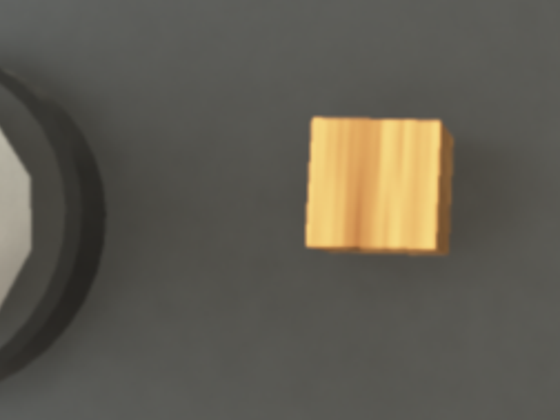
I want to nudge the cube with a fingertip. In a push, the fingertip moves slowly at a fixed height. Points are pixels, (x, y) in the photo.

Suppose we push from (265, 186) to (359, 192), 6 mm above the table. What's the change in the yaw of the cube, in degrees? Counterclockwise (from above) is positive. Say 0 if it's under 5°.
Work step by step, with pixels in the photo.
In the photo, it goes mostly right.
The center of mass is at (383, 189). Projected to the push's height, it's at (388, 192).
The push's line passes through the center of mass.
Pushing right, through the center of mass, slides it with almost no turn.
Answer: 0
